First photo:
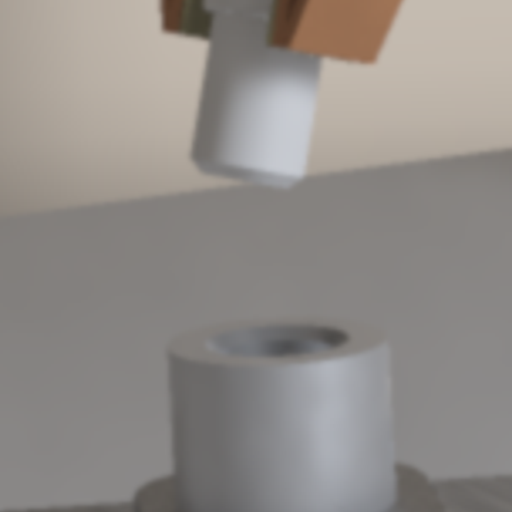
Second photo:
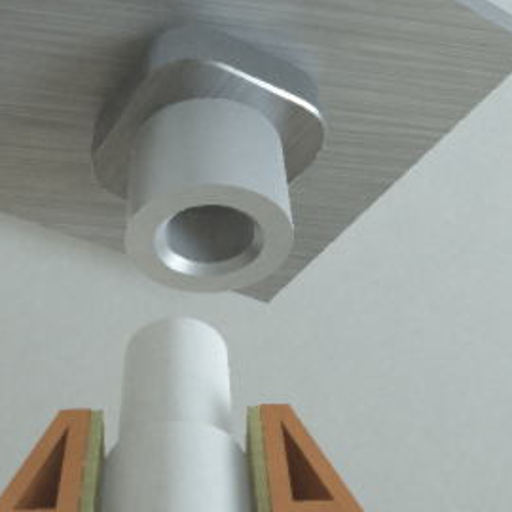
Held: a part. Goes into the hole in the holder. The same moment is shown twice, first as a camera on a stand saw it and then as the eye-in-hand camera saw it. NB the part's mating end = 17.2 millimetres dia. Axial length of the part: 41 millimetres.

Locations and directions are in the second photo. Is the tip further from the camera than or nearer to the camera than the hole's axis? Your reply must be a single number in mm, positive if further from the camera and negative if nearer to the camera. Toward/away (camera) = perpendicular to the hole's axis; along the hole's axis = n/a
-0.3

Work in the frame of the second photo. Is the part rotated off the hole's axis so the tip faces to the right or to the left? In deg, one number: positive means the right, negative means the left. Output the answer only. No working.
-0.5

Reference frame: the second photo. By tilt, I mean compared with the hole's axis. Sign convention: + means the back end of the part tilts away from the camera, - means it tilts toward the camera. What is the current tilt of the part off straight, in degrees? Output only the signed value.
-15.1
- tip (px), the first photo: [244, 180]
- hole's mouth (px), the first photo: [277, 340]
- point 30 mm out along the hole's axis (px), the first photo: [266, 137]
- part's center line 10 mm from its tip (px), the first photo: [255, 113]
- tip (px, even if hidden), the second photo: [175, 349]
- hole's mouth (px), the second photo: [209, 242]
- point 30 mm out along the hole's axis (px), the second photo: [214, 388]
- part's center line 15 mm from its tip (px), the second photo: [175, 420]
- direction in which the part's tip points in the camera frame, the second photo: [-0.06, -0.39, 0.92]
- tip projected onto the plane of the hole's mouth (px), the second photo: [176, 241]
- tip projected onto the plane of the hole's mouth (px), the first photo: [252, 334]

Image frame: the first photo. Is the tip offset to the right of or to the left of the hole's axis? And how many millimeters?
3.6 mm left

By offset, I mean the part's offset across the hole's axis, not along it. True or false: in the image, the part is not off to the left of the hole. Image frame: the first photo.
False
